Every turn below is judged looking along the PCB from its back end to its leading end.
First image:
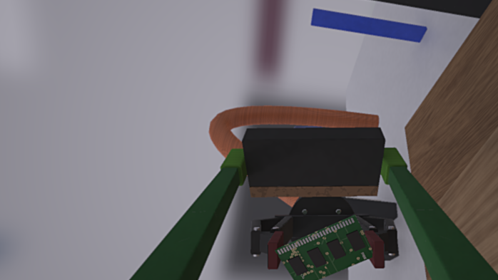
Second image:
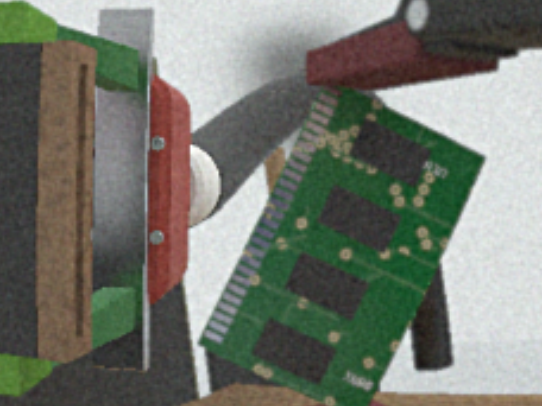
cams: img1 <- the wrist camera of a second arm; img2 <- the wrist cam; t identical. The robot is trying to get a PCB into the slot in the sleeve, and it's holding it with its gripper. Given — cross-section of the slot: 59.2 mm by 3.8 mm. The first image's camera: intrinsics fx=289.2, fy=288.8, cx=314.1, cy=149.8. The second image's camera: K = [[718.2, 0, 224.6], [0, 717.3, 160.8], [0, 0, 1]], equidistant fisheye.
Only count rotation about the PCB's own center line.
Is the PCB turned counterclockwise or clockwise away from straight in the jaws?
Clockwise
